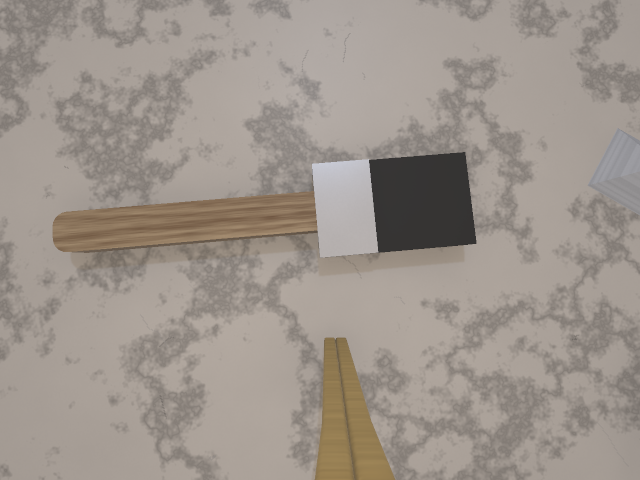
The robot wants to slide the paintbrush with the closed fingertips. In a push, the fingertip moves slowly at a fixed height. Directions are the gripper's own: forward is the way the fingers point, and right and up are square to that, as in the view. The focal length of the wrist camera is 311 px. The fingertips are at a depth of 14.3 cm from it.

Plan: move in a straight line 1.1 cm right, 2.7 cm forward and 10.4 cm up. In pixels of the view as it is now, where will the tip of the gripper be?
(358, 122)

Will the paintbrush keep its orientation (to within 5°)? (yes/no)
no
